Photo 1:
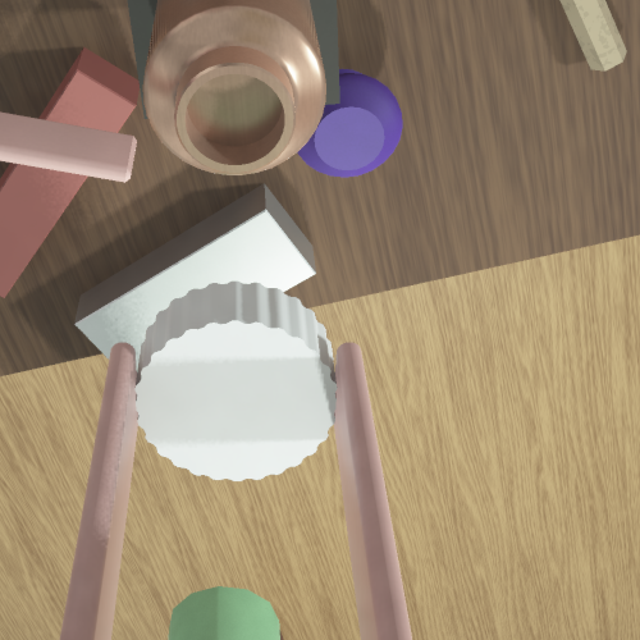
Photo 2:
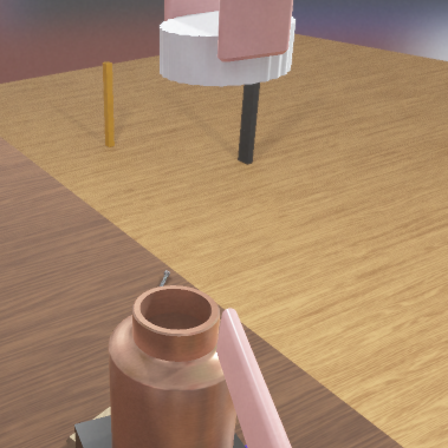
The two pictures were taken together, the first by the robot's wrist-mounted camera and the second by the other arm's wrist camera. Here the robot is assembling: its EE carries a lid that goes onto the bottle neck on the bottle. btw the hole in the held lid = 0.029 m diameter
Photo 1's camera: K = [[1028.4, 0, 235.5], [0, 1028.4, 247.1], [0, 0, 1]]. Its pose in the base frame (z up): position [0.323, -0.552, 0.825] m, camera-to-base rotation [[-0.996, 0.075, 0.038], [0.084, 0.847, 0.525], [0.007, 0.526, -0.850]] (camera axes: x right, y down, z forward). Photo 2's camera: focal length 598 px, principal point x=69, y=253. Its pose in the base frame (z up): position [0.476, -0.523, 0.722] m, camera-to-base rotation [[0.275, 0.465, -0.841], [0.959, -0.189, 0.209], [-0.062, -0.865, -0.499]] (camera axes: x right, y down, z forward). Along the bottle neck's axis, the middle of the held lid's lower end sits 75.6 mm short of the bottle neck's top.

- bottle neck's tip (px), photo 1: x=235, y=120
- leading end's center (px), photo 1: x=236, y=362
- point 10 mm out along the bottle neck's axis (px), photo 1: x=235, y=139
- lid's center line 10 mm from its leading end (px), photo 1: x=236, y=398
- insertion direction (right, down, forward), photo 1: [-0.01, -0.53, 0.85]
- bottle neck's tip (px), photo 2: x=175, y=308
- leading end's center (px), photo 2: x=223, y=68
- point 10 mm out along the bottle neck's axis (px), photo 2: x=176, y=282
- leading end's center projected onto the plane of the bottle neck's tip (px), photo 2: x=208, y=303
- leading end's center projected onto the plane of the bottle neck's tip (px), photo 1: x=233, y=163
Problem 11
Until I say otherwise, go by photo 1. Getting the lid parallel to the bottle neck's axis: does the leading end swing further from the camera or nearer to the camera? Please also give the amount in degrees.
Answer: 1° nearer
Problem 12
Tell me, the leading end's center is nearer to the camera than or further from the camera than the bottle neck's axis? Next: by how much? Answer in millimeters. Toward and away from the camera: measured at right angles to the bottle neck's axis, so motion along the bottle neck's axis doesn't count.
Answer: 11 mm further
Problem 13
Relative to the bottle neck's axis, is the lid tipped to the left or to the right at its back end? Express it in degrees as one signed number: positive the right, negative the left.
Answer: 0
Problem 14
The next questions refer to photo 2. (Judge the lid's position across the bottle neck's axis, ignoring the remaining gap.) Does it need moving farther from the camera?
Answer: No.
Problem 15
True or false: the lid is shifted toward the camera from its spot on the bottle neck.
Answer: False
